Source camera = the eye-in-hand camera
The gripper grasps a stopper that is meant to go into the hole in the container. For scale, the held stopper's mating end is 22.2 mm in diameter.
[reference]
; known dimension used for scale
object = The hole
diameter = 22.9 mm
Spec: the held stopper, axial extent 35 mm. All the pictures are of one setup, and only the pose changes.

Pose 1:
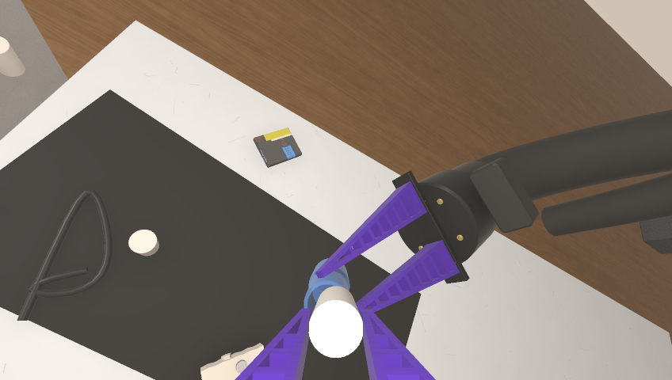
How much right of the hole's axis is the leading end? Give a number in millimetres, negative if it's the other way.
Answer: 5

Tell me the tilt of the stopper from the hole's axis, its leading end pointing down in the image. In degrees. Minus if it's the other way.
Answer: 0

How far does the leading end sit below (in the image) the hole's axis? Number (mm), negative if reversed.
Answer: -2

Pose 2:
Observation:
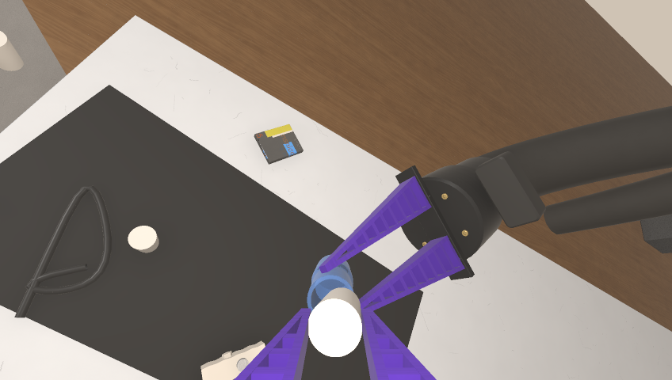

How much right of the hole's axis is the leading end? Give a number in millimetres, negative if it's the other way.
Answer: 6

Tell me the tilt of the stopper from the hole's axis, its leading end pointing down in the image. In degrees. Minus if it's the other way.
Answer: 2

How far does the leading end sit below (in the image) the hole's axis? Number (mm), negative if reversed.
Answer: 3

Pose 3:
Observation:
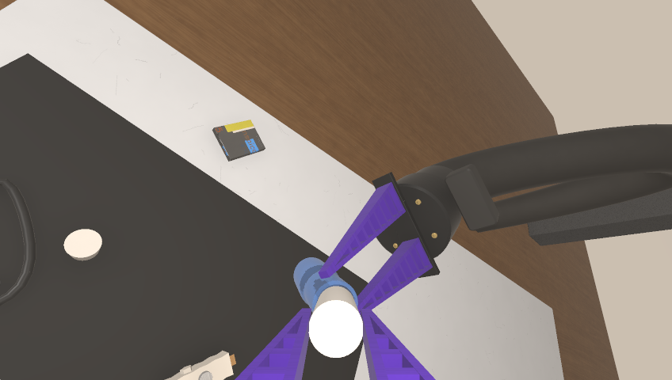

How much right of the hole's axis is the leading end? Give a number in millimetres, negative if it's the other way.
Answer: -2

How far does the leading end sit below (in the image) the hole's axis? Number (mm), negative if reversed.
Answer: -2
